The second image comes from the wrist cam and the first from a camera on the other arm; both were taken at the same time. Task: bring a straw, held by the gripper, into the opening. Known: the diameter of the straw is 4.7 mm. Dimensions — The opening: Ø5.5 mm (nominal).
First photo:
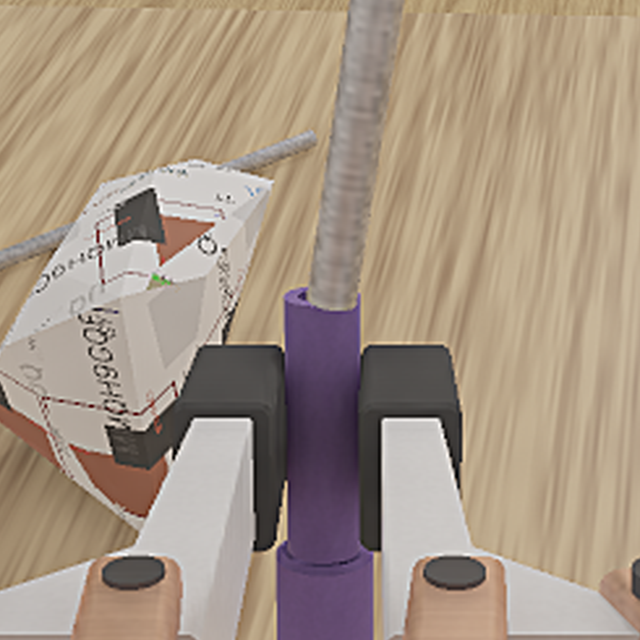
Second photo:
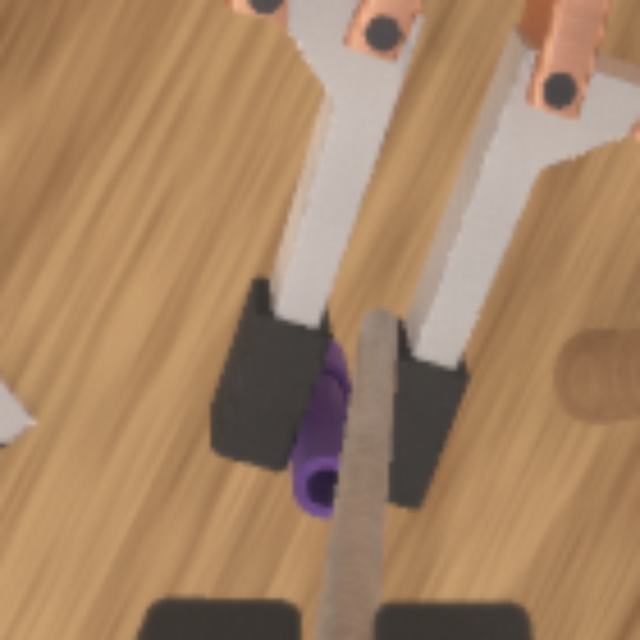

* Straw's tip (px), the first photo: (331, 300)
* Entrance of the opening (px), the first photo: (322, 295)
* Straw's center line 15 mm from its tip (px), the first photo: (354, 147)
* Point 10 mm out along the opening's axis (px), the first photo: (321, 209)
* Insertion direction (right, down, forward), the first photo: [0.00, 0.97, 0.26]
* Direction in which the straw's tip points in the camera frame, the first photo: [-0.15, 0.92, 0.36]
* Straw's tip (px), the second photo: (379, 327)
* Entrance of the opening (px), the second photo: (326, 487)
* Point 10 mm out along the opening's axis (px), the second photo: (331, 519)
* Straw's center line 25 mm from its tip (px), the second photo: (375, 369)
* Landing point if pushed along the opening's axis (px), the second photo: (375, 309)
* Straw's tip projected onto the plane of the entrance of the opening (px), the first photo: (331, 367)

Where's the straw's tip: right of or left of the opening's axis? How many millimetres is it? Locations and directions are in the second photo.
10.6 mm right

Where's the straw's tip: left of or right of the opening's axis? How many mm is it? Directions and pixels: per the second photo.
10.6 mm right

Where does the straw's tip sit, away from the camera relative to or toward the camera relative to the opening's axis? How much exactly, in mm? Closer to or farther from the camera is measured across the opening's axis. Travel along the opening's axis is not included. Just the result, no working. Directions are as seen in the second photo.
22.8 mm toward

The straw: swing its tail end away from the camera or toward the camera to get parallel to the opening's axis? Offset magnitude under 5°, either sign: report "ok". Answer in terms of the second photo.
Away
